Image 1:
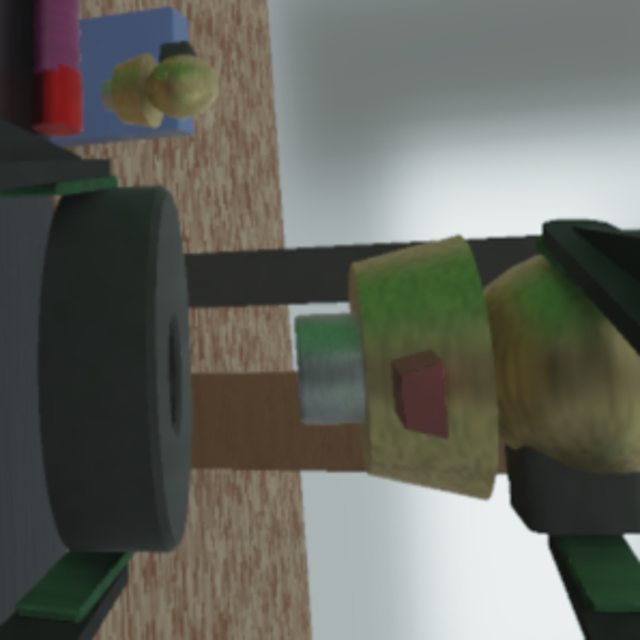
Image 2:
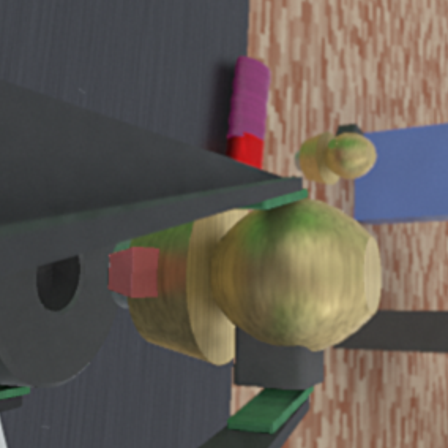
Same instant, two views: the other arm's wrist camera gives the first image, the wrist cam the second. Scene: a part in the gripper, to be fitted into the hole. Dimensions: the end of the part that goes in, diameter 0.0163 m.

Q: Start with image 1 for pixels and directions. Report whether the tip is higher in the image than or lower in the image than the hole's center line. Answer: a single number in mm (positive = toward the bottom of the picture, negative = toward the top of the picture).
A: -0.5
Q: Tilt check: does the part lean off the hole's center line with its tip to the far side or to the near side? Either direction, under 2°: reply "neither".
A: neither
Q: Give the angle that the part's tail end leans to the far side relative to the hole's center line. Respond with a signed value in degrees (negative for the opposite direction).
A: 0
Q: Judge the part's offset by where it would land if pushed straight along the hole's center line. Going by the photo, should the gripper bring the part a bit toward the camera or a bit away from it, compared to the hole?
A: A bit away from the camera, 1.8 mm.
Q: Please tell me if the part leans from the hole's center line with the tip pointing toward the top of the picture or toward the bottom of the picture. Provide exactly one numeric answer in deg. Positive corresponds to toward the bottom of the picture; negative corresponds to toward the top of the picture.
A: 1
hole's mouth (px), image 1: (175, 373)
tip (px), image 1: (297, 368)
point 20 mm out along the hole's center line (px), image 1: (305, 372)
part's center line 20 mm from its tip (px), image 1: (433, 364)
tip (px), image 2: (125, 272)
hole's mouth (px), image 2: (61, 273)
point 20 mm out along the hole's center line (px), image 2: (134, 275)
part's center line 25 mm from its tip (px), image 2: (224, 273)
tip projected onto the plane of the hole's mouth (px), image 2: (57, 270)
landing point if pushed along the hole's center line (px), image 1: (174, 370)
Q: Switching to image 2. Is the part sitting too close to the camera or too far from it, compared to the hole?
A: Too close
